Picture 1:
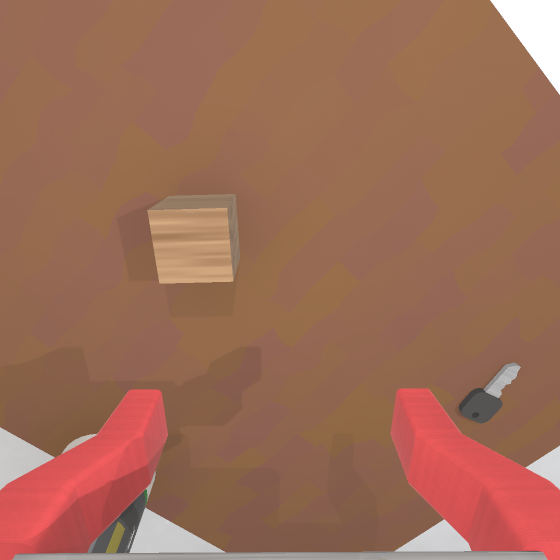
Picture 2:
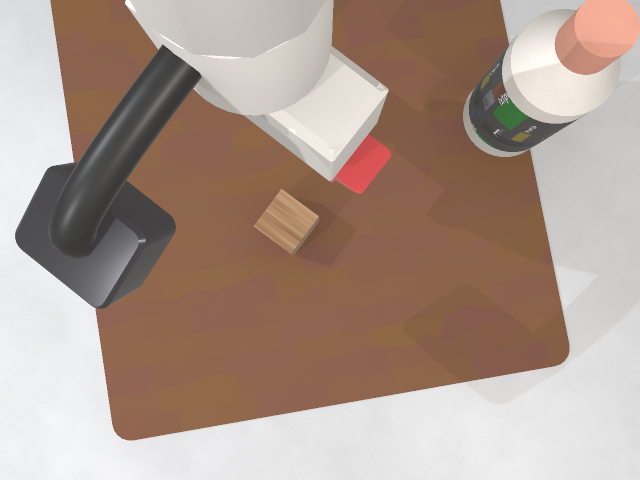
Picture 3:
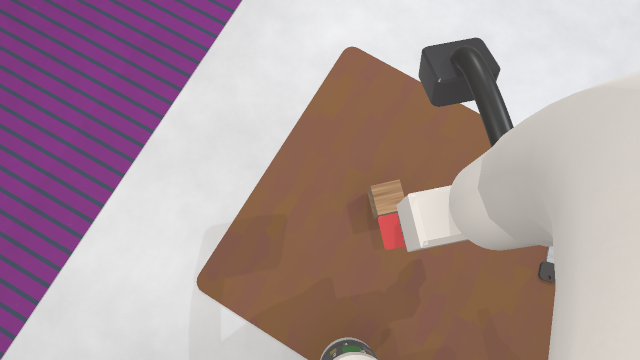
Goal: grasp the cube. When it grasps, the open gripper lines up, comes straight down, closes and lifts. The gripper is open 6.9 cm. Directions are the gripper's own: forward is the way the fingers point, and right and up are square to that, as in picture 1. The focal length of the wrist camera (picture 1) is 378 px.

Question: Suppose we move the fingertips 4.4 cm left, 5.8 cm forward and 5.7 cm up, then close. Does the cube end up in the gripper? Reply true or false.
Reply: false

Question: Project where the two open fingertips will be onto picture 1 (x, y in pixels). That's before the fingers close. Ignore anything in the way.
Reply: (74, 191) and (252, 191)

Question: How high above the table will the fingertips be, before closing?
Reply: 1.5 cm

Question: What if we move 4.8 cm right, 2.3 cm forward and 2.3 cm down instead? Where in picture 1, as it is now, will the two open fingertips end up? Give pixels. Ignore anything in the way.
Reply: (314, 418) and (493, 417)

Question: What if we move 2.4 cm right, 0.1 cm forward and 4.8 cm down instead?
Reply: (251, 519) and (446, 518)

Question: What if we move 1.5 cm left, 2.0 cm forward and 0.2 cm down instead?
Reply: (139, 378) and (334, 377)

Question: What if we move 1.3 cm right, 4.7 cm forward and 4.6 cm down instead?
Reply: (233, 420) and (381, 419)

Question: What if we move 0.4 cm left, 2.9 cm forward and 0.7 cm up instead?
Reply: (174, 343) and (362, 342)

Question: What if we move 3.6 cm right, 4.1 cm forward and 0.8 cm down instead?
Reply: (282, 357) and (450, 356)

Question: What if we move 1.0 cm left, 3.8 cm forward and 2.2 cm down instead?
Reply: (172, 392) and (337, 391)
